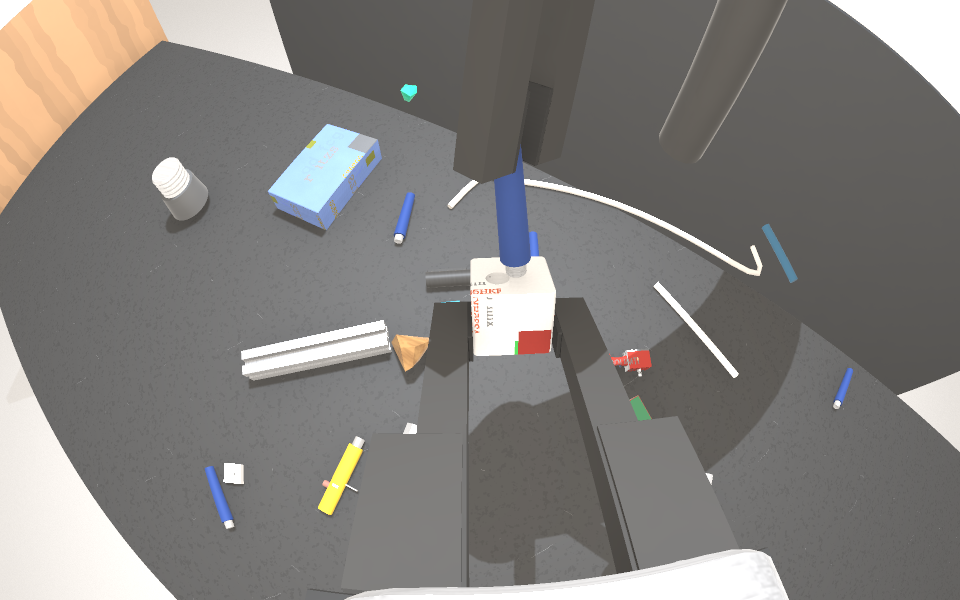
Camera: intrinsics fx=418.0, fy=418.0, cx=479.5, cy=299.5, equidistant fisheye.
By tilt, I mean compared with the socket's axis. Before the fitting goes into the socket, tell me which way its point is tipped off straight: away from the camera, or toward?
Away
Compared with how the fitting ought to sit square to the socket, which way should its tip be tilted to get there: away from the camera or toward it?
Toward it
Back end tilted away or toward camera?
toward
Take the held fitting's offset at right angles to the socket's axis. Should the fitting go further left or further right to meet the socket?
left
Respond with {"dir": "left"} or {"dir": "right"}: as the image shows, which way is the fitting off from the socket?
{"dir": "right"}
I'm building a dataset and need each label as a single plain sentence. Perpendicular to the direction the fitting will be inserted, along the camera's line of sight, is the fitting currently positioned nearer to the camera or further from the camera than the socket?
It is positioned further from the camera.
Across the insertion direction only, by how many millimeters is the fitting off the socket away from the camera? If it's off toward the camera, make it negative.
+1 mm
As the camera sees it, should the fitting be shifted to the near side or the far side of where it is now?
the near side
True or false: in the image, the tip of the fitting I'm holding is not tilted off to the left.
True
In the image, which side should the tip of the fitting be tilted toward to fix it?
Left
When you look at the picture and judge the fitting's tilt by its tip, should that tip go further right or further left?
The tip should go further left.
